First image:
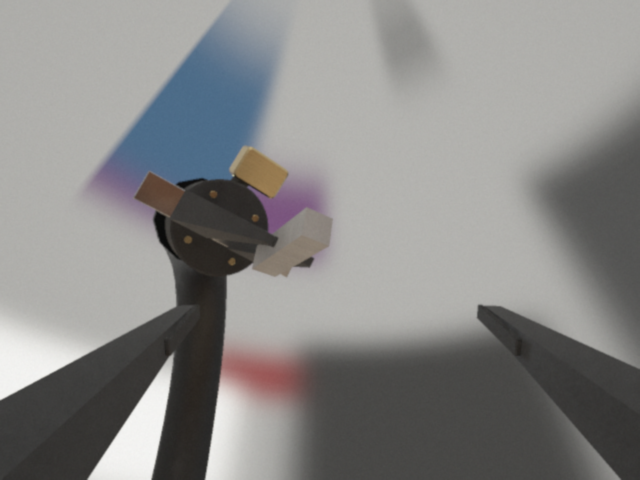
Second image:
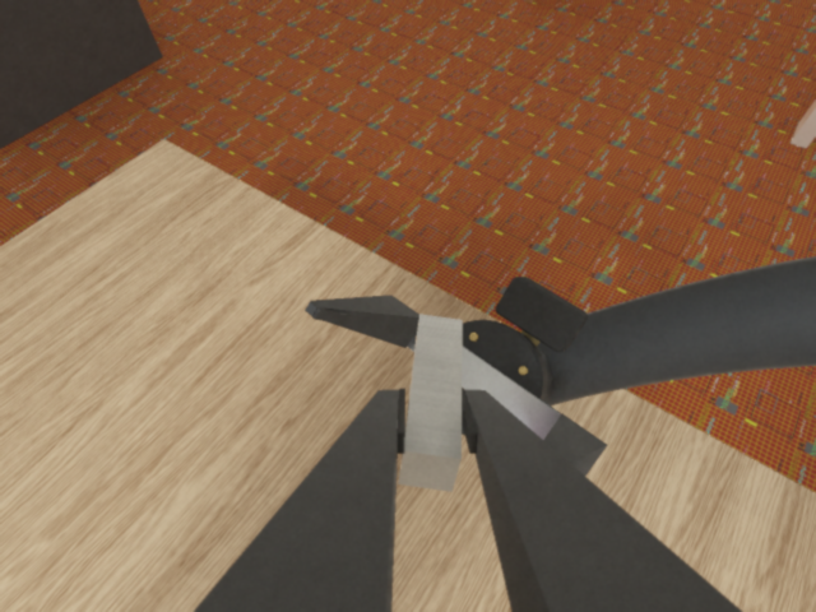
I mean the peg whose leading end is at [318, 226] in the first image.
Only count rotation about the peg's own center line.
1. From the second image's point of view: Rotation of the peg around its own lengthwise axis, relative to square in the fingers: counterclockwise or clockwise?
Clockwise
